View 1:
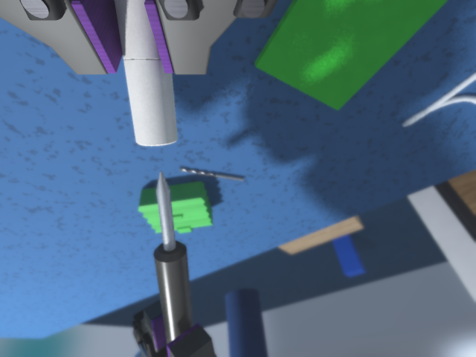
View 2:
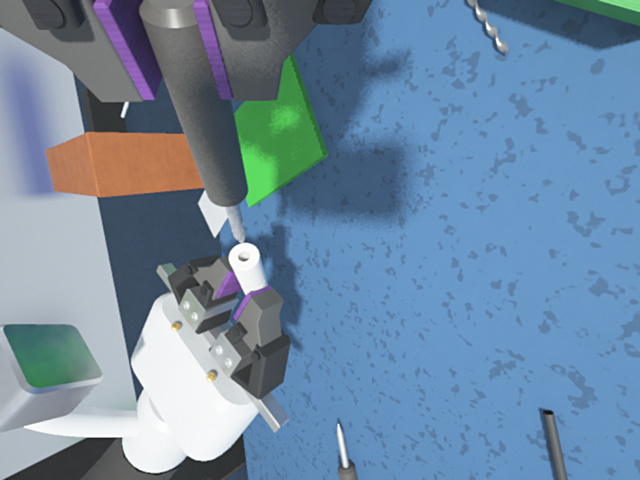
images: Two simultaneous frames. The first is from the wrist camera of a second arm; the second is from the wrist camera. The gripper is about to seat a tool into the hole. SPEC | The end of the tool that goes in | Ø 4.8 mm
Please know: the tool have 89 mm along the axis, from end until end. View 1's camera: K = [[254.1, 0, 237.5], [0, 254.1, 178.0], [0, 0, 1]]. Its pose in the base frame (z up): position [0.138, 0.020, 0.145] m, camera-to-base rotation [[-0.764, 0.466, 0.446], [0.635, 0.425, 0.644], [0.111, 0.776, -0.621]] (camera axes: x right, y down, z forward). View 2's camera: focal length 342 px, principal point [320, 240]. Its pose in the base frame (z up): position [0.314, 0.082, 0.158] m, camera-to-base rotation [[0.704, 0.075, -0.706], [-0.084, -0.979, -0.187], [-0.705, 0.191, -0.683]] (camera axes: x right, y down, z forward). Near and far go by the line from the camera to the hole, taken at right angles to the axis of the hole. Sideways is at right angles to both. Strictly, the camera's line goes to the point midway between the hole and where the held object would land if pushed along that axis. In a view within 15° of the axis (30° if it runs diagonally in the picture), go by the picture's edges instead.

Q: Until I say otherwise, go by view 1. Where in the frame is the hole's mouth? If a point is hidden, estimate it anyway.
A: [157, 141]

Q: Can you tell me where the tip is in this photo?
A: [160, 171]

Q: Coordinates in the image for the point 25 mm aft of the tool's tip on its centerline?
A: [168, 232]

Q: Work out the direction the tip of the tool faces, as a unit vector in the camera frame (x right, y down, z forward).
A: [0.01, -0.91, -0.41]

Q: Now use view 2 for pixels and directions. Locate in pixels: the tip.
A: [242, 243]

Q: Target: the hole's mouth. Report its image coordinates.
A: [244, 255]

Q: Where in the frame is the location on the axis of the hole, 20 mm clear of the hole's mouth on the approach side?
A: [235, 232]

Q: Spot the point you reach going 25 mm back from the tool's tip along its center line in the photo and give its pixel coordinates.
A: [232, 207]

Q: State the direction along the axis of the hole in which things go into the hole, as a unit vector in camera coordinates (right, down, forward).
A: [-0.03, 0.48, 0.87]

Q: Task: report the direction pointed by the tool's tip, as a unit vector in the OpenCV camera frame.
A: [-0.06, 0.50, 0.87]

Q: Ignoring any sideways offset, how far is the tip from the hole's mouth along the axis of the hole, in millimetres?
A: 11 mm

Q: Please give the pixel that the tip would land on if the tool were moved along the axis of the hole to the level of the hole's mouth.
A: [246, 255]

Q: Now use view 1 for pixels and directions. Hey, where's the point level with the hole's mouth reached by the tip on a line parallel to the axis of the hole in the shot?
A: [157, 140]

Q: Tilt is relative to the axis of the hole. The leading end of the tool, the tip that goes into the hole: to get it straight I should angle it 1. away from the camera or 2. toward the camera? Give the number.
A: 1

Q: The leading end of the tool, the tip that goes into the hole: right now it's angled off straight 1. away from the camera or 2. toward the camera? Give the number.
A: 2

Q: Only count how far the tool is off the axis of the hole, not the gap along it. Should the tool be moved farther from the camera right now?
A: No

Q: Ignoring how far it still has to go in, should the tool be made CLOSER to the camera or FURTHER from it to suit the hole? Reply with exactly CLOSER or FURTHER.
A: CLOSER

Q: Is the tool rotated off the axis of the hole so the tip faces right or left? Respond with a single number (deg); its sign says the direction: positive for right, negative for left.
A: 0
